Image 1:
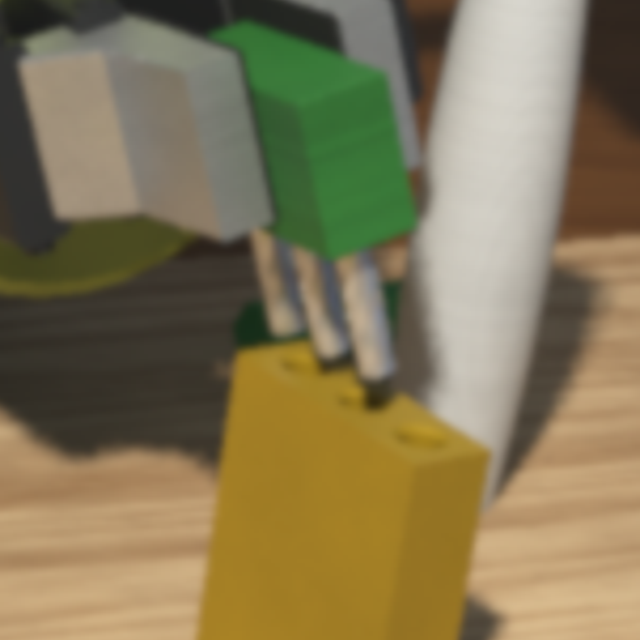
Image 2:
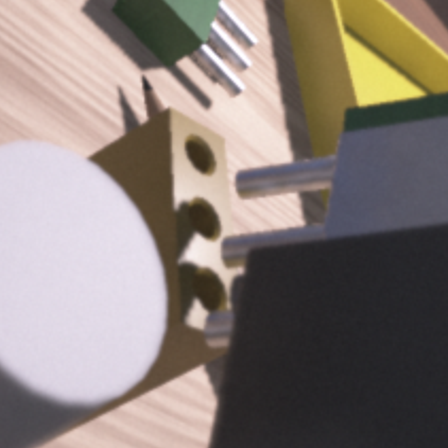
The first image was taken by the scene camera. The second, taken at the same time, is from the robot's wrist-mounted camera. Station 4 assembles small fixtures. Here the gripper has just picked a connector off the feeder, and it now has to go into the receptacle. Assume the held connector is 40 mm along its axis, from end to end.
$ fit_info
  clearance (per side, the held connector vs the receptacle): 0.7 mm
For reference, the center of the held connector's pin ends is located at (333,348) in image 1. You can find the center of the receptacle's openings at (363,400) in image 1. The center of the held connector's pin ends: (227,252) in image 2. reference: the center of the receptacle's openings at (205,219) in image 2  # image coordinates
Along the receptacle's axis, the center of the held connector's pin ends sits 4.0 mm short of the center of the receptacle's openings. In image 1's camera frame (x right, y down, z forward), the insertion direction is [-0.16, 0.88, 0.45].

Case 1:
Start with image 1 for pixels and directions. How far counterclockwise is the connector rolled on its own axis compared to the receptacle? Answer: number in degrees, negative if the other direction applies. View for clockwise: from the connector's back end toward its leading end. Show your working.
Across its leading end, its midline runs from (319,354) to (347,343)
Matched to the receptacle, that would run from (320,354) to (345,342)
So it's rolled about 9° clockwise
Answer: -9
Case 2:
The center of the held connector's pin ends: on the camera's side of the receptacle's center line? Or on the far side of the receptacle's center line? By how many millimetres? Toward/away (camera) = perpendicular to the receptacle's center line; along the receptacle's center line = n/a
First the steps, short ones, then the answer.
Image 1: leading end at (333,348), receptacle at (363,400)
Image 2: leading end at (227,252), receptacle at (205,219)
Let g be the gap along the axis, d the offset away from image 1's camera, and s the offset to the right in image 1
s ≈ -5.0 mm
In image 1 it looks 6.0 mm out along the axis: 0.92 g + 0.38 d = 6.0
In image 2 it looks 0.6 mm out along the axis: 0.84 g - 0.54 d - 0.09 s = 0.6
Solving: g = 4.0 mm, d = 6.0 mm
Answer: far side, 6.0 mm
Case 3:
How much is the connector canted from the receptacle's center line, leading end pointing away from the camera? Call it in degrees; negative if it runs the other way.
1
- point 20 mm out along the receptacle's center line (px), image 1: (386,257)
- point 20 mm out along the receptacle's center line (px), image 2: (308,161)
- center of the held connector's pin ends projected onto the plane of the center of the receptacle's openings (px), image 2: (206,263)
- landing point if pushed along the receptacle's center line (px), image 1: (328,377)
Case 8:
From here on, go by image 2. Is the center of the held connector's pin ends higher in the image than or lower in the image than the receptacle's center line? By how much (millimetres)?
lower, 6.0 mm
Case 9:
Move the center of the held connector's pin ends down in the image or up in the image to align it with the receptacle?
up
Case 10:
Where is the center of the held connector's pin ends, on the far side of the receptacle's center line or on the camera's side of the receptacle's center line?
camera's side
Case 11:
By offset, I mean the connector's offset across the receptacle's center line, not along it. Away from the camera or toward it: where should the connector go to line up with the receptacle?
Away from it
